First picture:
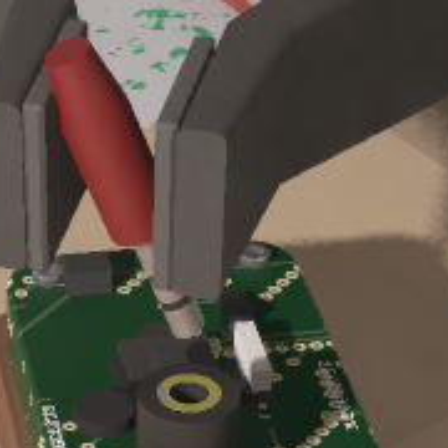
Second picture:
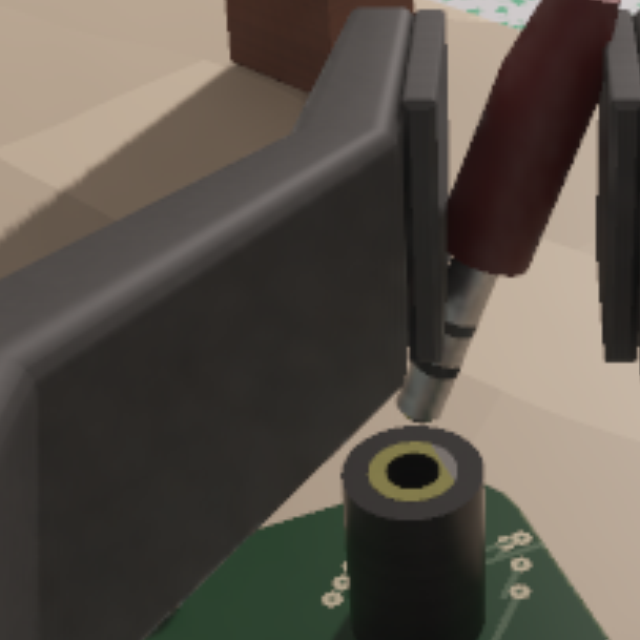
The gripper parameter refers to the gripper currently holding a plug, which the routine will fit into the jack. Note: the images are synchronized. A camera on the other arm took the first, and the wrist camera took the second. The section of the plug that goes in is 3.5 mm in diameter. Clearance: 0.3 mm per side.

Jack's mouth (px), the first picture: (189, 392)
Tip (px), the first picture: (190, 330)
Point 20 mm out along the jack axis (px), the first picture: (197, 225)
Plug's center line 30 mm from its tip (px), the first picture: (83, 89)
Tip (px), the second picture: (415, 413)
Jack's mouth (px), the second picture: (412, 471)
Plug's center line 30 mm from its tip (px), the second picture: (565, 45)
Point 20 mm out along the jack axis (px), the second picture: (404, 249)
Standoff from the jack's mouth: 7 mm
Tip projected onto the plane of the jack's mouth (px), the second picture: (418, 483)
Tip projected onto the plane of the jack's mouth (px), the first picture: (187, 384)

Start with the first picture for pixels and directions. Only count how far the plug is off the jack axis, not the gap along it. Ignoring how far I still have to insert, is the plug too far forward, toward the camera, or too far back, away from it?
It's too far back.

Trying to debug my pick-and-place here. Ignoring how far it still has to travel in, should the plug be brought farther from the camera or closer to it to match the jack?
Closer

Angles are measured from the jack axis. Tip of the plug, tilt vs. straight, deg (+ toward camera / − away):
-4°

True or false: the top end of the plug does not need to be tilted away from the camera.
False
